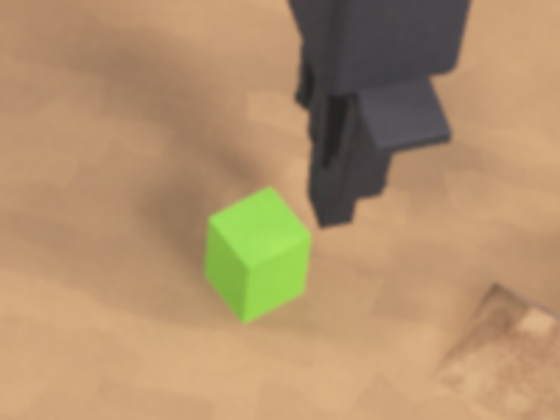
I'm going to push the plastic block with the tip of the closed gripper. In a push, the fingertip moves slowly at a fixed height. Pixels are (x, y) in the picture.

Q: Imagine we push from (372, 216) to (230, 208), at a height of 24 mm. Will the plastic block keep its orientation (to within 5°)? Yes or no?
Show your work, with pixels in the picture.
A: In the picture, it goes mostly left.
The center of mass is at (256, 256). Projected to the push's height, it's at (257, 245).
The push's line passes above the center of mass.
Pushing left, above the center of mass, turns it counterclockwise.
Answer: No
